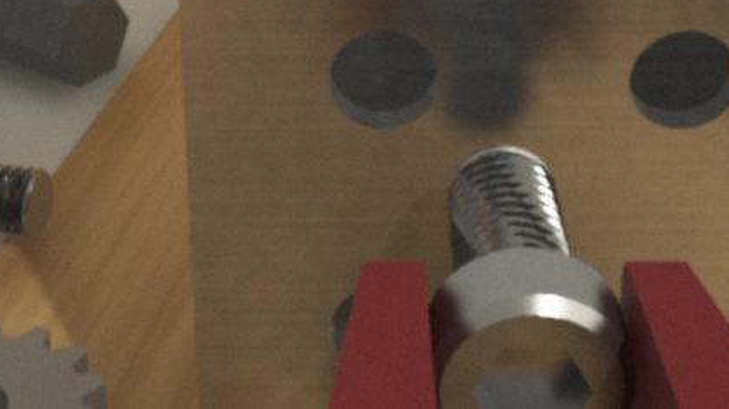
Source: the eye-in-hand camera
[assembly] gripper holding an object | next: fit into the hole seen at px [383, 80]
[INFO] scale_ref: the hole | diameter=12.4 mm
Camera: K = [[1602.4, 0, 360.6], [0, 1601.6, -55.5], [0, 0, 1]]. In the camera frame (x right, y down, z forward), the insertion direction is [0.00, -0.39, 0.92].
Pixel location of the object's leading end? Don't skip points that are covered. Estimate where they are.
(500, 191)
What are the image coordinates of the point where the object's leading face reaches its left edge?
(447, 195)
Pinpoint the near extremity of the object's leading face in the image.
(497, 144)
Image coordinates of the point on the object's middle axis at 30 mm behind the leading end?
(527, 361)
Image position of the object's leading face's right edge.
(554, 186)
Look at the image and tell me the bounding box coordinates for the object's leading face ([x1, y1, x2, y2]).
[447, 144, 554, 236]
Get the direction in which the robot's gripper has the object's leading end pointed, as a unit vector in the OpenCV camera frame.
[0.00, -0.37, 0.93]
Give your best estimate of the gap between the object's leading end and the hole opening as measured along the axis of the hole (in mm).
10 mm
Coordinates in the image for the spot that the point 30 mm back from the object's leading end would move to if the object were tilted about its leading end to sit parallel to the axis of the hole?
(527, 368)
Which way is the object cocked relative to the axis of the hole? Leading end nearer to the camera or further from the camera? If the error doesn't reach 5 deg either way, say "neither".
neither
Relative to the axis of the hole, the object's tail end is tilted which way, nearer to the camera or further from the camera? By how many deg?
Nearer, 2 deg
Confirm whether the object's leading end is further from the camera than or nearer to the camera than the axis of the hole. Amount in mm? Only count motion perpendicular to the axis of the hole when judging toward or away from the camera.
Further, 9 mm
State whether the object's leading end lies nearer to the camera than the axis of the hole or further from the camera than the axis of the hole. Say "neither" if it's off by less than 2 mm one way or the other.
Further
